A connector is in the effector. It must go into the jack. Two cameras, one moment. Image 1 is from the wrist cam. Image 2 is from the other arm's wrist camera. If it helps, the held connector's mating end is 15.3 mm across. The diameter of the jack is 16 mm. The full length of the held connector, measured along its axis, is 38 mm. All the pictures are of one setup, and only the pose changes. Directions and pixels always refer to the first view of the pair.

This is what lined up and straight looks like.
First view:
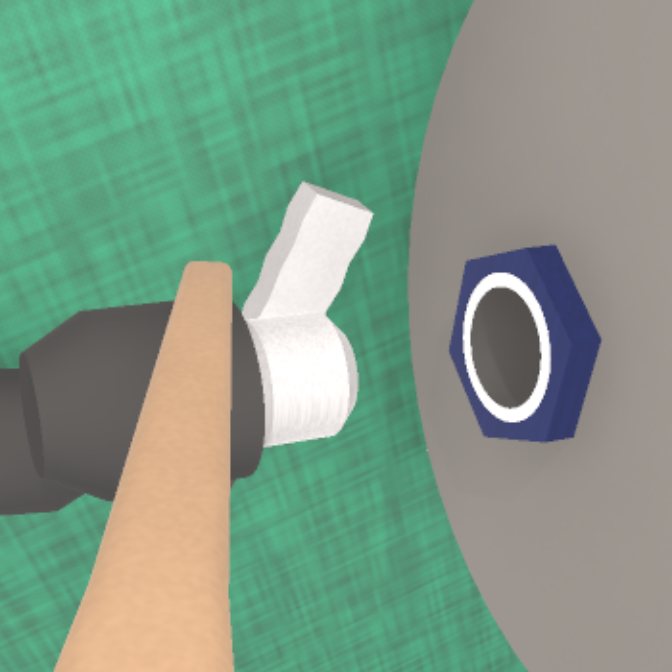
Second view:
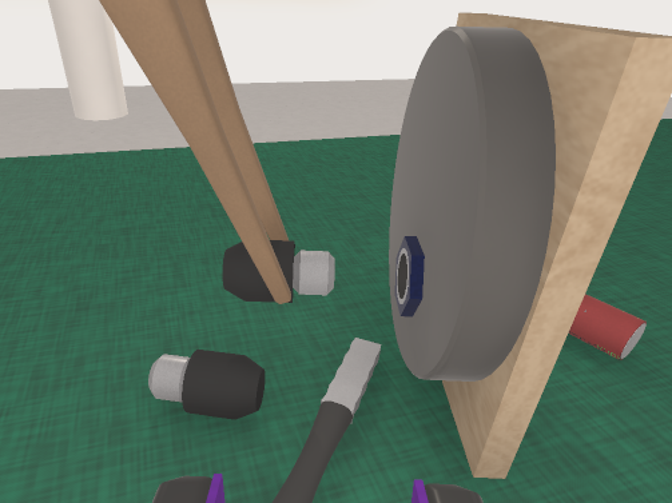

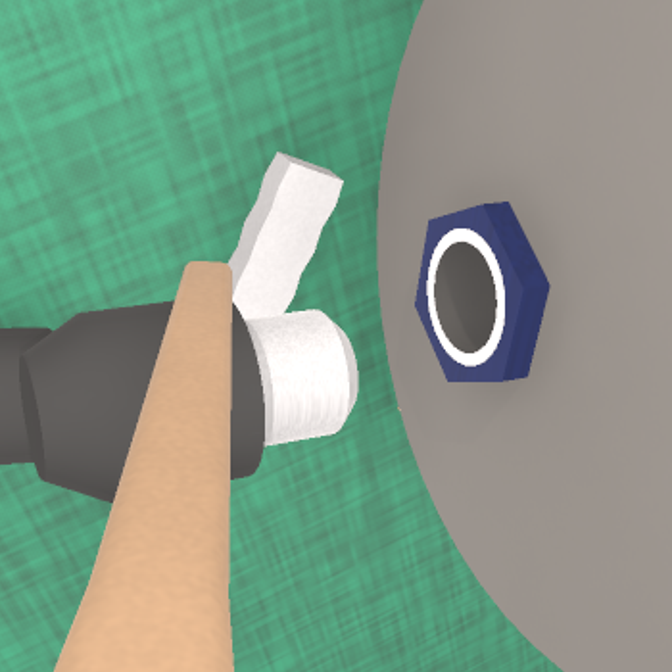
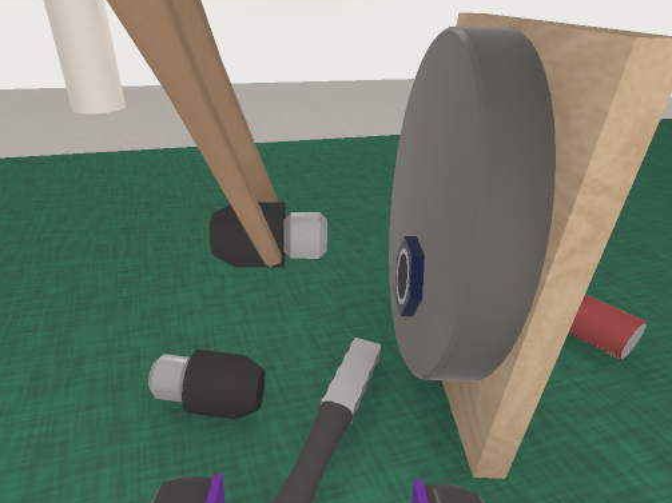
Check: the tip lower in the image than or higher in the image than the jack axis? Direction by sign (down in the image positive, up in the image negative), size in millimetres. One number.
+6.9

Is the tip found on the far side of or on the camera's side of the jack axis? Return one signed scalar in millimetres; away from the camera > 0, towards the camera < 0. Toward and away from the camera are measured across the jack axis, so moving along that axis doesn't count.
-12.5
